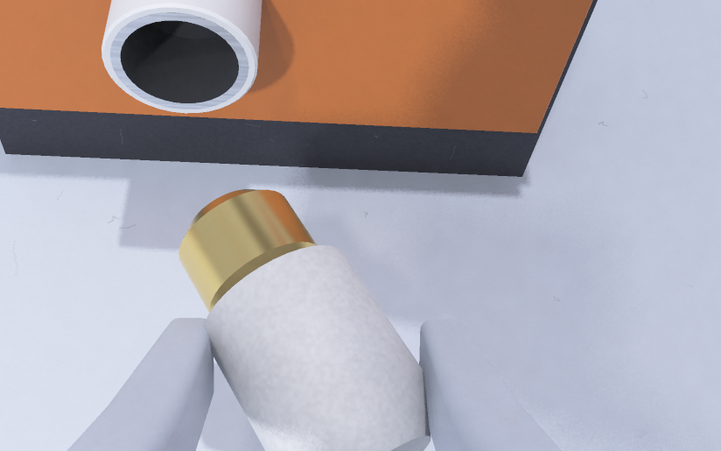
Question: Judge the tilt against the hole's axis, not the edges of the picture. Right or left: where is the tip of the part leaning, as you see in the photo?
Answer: left

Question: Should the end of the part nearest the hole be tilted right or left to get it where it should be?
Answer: right

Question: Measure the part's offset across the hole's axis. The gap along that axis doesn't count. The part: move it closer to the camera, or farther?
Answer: Closer

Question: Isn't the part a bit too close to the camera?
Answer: No

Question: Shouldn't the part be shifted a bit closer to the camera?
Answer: Yes

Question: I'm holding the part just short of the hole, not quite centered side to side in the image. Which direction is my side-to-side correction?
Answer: Leftward.
